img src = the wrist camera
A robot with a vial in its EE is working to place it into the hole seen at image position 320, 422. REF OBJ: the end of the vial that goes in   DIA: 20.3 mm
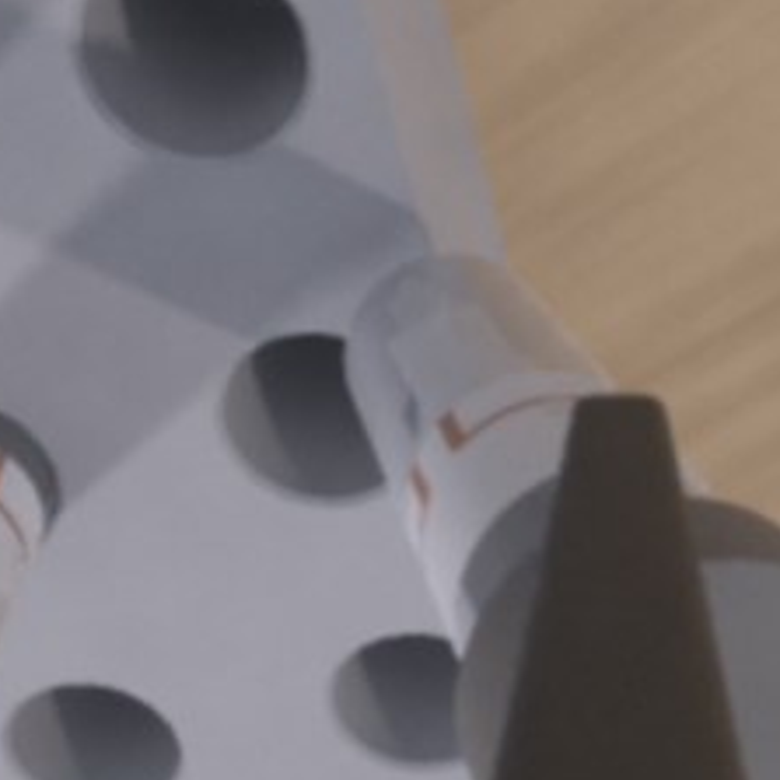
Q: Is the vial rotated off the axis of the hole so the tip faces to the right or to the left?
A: Left
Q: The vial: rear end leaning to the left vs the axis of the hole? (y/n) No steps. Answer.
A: No
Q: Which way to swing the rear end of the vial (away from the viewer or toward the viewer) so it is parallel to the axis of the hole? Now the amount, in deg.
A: Away, 19°
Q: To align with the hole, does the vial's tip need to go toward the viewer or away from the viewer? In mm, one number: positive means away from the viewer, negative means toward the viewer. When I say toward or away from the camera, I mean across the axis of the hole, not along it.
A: 17.6
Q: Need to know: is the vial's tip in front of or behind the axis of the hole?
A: In front
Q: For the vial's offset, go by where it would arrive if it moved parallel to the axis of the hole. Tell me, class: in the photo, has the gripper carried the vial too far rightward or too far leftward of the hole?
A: It has carried it too far rightward.
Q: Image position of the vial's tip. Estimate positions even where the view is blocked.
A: (448, 354)
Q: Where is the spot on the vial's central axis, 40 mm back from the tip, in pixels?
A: (529, 484)
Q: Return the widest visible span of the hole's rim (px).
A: 200 px
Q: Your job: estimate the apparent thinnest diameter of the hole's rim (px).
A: 162 px
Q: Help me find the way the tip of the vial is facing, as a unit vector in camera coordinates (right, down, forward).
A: [-0.24, -0.37, 0.90]
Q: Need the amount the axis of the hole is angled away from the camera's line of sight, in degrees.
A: 34°
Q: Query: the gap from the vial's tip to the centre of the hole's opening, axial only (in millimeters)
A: 10.1 mm
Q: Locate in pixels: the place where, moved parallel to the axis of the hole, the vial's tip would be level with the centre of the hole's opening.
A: (455, 302)
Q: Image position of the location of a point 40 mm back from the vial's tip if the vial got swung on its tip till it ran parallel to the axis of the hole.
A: (412, 614)
